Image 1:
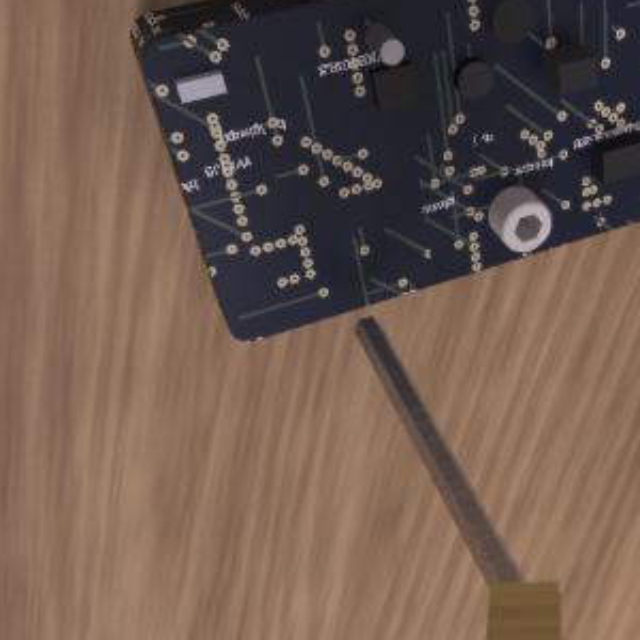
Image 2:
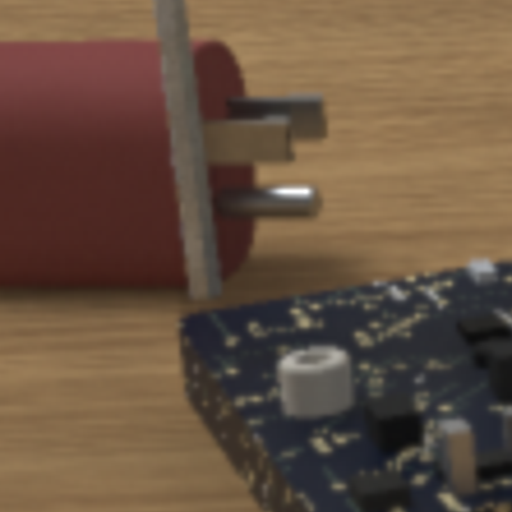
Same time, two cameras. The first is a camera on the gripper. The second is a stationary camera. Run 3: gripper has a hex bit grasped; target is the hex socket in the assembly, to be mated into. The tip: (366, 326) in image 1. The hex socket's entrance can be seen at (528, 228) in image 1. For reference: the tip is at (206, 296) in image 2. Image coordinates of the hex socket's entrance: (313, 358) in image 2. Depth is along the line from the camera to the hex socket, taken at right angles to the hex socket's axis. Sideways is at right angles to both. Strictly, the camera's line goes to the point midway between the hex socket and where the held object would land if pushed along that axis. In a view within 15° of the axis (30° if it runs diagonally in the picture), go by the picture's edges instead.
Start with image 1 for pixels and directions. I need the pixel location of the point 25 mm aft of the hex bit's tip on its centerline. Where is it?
(417, 418)
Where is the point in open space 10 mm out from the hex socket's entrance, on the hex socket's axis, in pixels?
(555, 257)
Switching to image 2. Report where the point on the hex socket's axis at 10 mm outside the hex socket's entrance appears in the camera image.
(304, 281)
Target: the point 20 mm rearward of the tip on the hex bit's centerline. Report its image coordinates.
(188, 148)
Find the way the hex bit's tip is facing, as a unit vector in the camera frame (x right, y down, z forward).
[0.09, 0.97, 0.22]
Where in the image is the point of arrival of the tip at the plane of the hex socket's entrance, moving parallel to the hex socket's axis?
(208, 307)
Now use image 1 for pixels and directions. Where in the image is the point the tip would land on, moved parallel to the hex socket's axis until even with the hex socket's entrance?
(363, 321)
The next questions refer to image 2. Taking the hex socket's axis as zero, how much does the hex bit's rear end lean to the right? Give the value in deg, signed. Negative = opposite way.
0
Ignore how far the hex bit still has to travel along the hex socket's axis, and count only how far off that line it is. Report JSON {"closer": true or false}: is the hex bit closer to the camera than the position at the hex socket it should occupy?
{"closer": false}
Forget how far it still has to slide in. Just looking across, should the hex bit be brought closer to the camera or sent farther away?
closer
